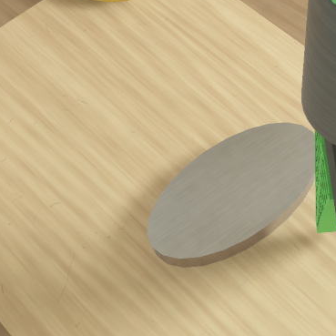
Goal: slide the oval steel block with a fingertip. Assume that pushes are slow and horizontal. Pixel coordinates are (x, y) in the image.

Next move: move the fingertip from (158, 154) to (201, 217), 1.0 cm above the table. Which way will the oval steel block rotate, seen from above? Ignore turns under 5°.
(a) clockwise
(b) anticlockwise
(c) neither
b
